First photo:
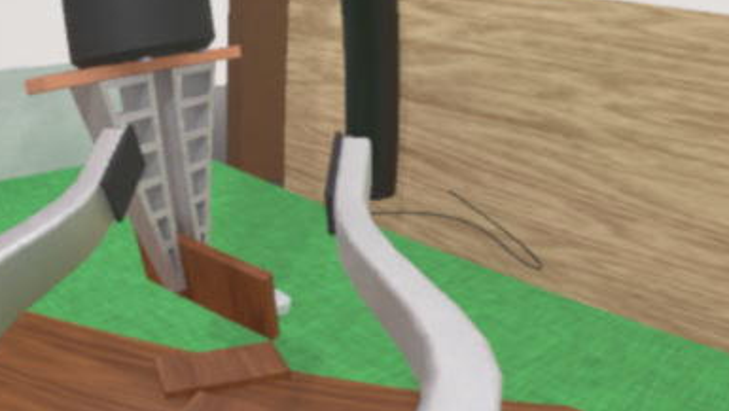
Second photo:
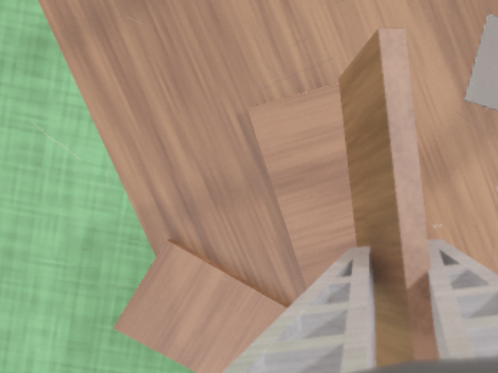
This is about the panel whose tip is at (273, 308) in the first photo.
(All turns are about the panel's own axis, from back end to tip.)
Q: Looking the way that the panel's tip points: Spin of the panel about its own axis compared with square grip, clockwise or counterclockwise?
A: Clockwise
